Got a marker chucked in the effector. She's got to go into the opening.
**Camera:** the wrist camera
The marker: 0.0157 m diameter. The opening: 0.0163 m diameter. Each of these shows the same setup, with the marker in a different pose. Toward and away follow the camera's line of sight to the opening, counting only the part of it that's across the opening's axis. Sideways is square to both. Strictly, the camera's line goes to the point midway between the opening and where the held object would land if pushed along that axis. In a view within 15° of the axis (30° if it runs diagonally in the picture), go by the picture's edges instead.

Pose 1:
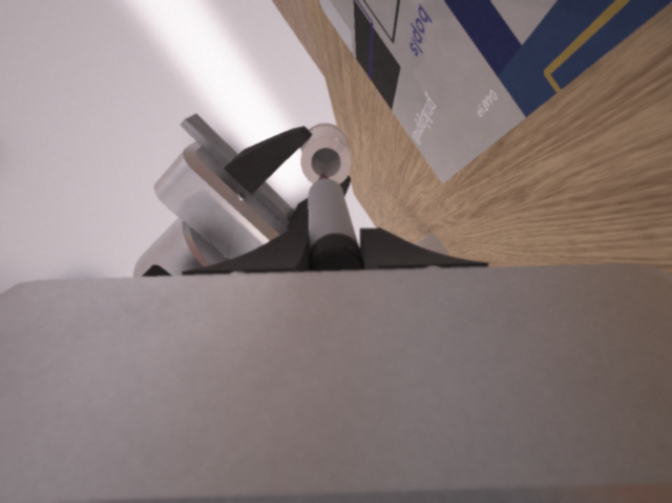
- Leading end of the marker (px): [322, 174]
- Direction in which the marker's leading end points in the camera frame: [-0.07, -0.47, 0.88]
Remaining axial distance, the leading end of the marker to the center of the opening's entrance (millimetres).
Can't tell exactly from nearly end-on: roughly 0 to 20 mm. A look from the side would help.

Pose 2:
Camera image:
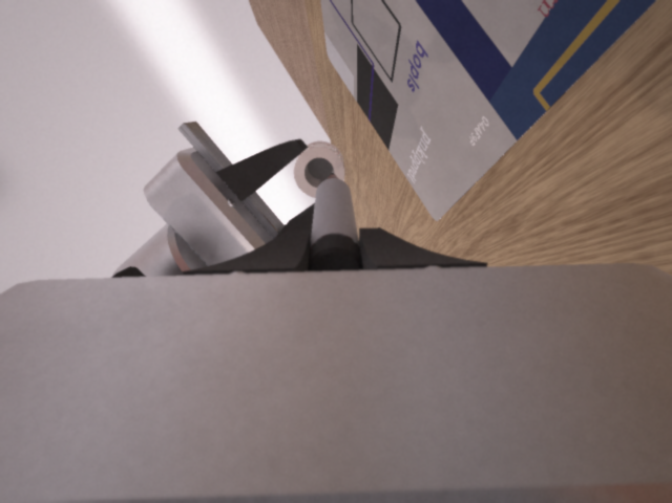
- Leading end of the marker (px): [332, 174]
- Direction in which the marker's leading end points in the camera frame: [-0.02, -0.47, 0.88]
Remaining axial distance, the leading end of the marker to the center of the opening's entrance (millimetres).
Can't tell exactly from nearly end-on: roughly 0 to 17 mm. A look from the side would help.

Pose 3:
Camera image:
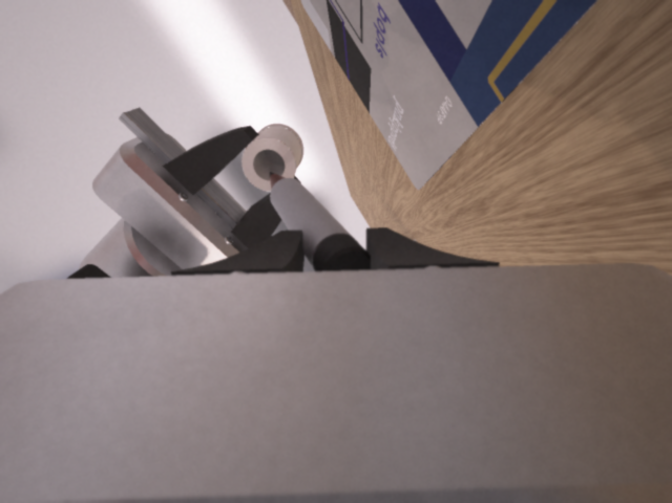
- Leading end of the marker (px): [270, 173]
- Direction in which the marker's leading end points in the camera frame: [-0.37, -0.46, 0.81]
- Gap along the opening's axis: 0.8 mm

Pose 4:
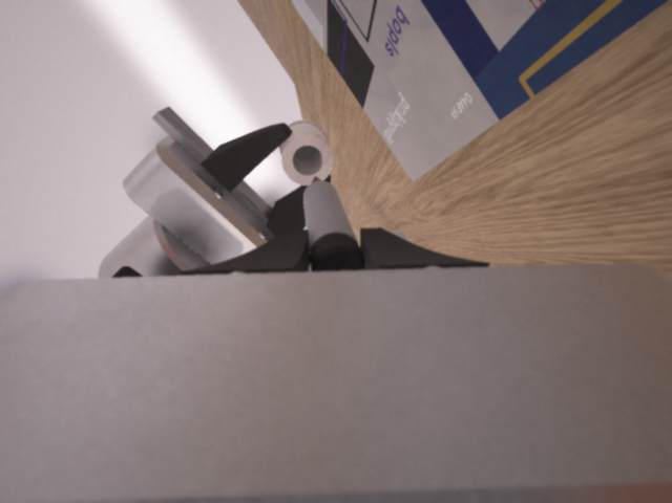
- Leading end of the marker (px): [315, 177]
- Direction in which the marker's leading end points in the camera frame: [-0.12, -0.45, 0.89]
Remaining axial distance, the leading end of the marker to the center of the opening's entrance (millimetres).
Can't tell exactly from nearly end-on: roughly 0 to 20 mm. A look from the side would help.

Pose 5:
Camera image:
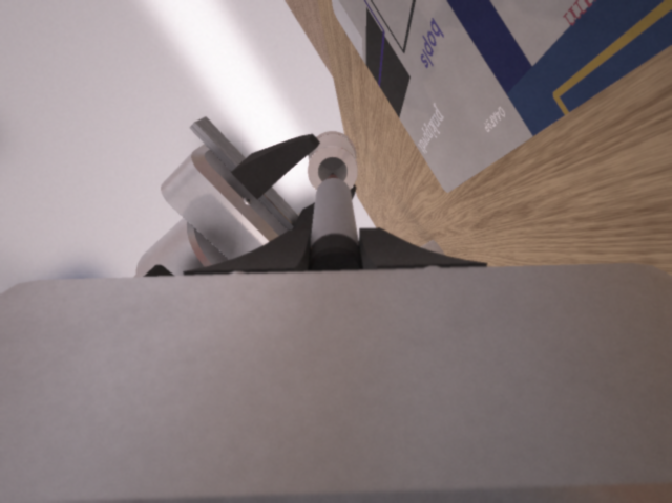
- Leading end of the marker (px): [332, 174]
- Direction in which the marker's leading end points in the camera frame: [-0.02, -0.47, 0.88]
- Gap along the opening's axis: 4.7 mm

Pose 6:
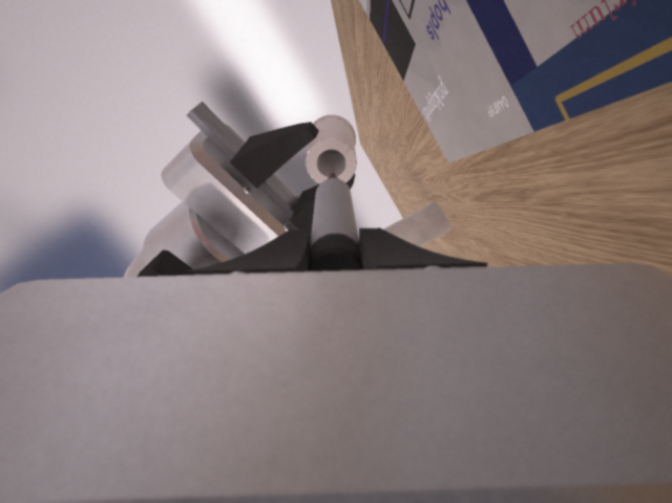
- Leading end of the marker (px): [332, 174]
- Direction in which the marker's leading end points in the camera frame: [-0.02, -0.47, 0.88]
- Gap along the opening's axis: 7.8 mm

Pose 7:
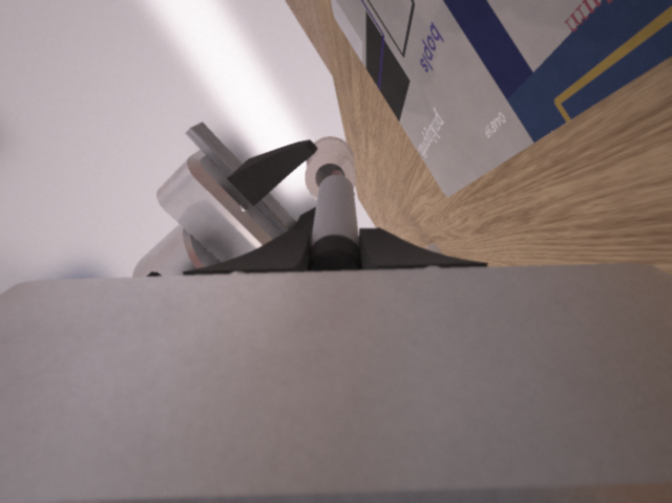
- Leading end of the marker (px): [336, 169]
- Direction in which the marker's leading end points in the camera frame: [0.01, -0.50, 0.87]
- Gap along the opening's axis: 0.2 mm

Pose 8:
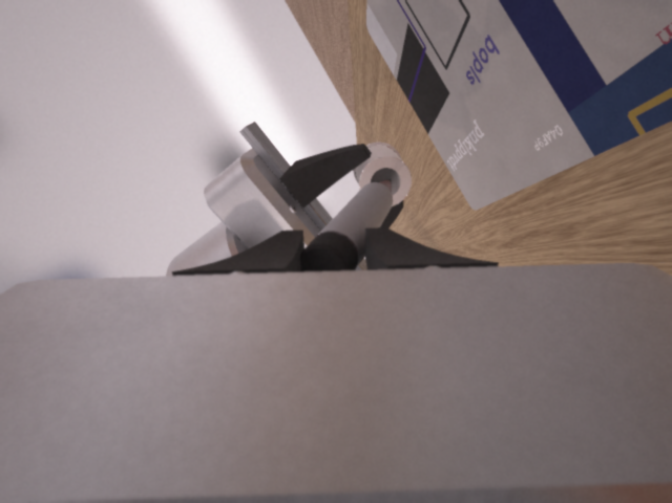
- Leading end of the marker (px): [389, 180]
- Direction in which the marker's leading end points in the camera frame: [0.32, -0.42, 0.85]
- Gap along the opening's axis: 1.6 mm
